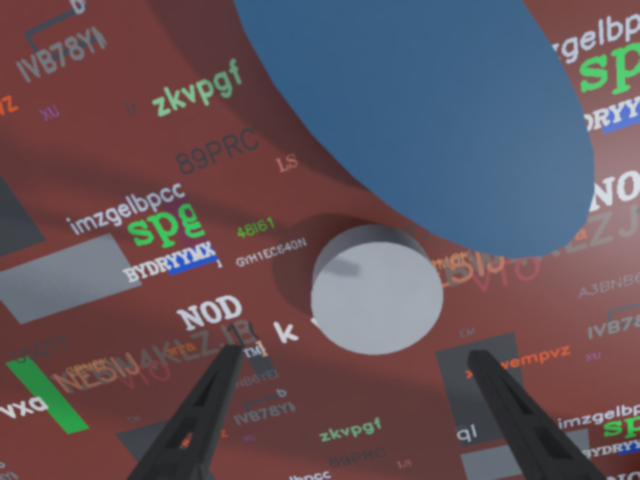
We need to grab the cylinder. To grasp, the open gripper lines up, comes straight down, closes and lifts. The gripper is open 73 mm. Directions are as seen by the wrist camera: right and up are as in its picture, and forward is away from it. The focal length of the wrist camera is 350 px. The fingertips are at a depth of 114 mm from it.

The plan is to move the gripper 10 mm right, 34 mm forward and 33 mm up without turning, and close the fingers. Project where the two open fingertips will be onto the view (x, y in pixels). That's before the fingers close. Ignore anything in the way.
(285, 248) and (457, 251)

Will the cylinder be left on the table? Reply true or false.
true

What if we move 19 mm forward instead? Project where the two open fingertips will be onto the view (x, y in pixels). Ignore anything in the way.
(254, 335) and (446, 339)

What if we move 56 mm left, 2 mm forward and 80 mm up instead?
(76, 111) and (294, 114)

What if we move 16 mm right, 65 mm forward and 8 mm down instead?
(303, 327) and (446, 330)
